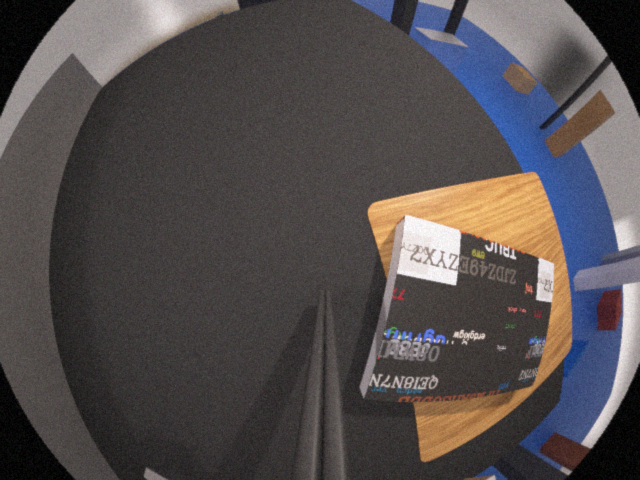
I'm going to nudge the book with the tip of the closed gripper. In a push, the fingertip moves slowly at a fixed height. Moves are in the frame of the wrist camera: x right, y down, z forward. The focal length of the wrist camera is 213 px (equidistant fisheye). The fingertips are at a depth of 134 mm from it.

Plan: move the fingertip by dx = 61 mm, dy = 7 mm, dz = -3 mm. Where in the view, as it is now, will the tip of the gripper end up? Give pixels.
[414, 303]

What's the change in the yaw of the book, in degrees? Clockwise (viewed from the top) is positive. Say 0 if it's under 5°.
0

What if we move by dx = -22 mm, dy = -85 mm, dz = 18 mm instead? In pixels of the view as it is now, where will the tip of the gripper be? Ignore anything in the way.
[294, 173]
